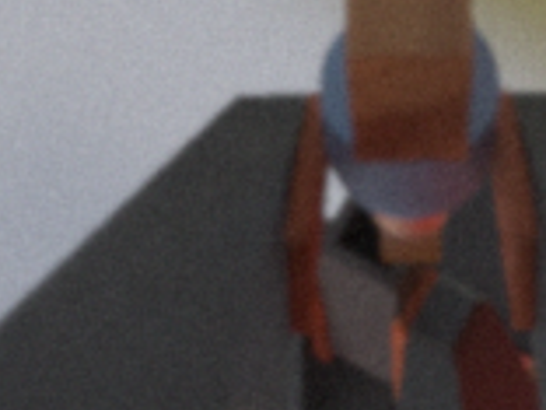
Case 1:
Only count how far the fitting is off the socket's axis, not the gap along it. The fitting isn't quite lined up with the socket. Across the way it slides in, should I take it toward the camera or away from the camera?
away

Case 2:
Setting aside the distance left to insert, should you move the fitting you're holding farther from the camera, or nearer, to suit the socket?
Farther

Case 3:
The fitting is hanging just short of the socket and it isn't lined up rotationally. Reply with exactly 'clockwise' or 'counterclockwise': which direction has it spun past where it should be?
counterclockwise

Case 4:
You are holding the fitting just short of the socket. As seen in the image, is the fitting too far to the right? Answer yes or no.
Yes

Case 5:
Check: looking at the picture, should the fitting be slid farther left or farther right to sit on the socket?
Farther left
